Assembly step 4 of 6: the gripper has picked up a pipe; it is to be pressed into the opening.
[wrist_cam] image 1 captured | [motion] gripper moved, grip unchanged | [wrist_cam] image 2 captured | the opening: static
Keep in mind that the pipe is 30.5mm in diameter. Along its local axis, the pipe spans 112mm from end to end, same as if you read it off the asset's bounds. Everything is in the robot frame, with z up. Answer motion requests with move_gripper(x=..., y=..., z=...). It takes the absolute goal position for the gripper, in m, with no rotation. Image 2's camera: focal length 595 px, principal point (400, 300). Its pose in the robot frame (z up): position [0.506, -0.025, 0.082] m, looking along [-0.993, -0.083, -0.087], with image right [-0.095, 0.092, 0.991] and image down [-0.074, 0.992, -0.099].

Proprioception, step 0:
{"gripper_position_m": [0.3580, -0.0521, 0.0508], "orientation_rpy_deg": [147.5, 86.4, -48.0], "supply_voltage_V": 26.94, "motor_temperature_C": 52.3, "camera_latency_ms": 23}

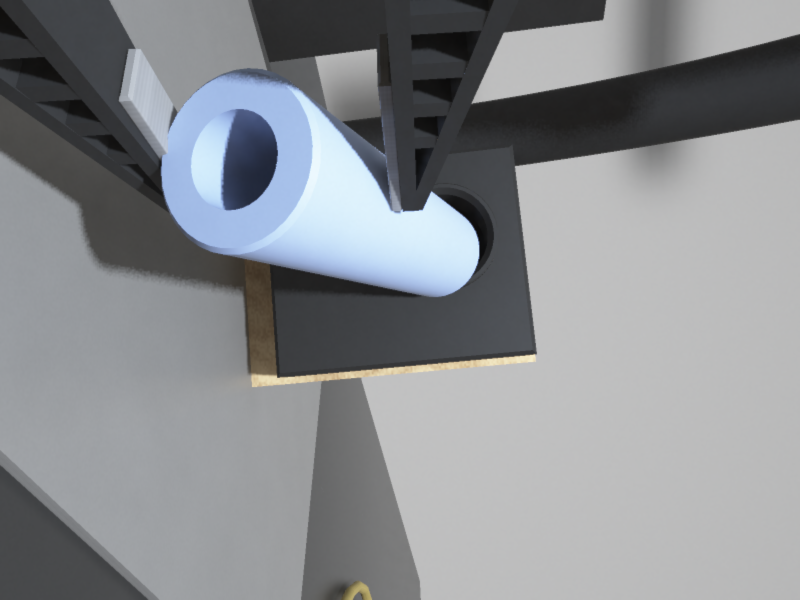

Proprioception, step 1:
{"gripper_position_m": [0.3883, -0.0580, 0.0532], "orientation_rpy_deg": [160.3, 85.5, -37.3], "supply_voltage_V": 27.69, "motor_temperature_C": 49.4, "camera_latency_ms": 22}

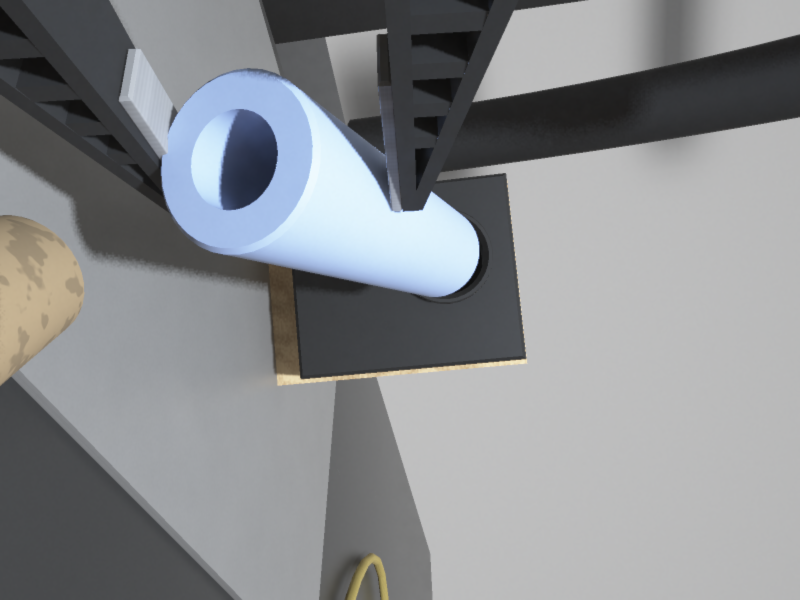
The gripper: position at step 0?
[0.3580, -0.0521, 0.0508]
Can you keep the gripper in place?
move_gripper(x=0.3883, y=-0.0580, z=0.0532)
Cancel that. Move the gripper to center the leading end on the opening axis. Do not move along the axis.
move_gripper(x=0.3883, y=-0.0619, z=0.0563)
